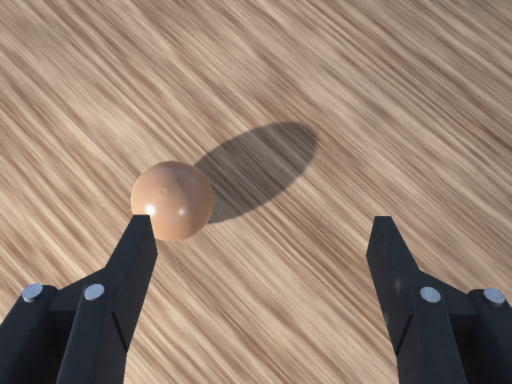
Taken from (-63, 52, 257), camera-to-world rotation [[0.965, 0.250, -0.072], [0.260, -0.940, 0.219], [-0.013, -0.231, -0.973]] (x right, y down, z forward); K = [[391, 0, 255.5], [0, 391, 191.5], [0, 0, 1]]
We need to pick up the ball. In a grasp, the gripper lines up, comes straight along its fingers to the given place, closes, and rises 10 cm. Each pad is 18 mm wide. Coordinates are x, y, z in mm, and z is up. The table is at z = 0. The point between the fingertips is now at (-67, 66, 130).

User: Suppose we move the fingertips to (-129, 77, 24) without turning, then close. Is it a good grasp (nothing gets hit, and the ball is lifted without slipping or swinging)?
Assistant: Yes

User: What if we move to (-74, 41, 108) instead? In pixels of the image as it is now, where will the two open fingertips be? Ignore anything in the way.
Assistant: (129, 304) and (321, 306)
